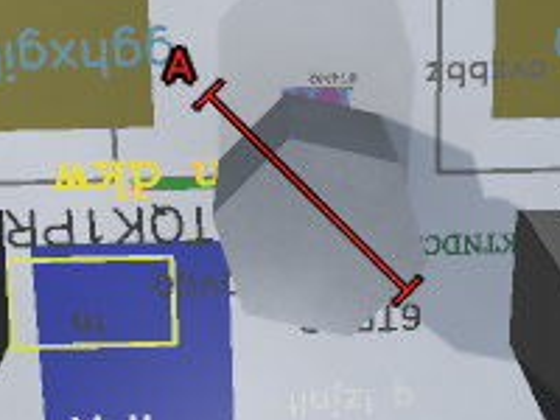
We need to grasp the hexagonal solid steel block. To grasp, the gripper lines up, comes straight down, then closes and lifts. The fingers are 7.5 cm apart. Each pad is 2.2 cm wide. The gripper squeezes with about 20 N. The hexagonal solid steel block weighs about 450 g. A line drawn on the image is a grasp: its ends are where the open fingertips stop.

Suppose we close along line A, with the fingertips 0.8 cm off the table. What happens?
It's held firmly, and lifts cleanly.
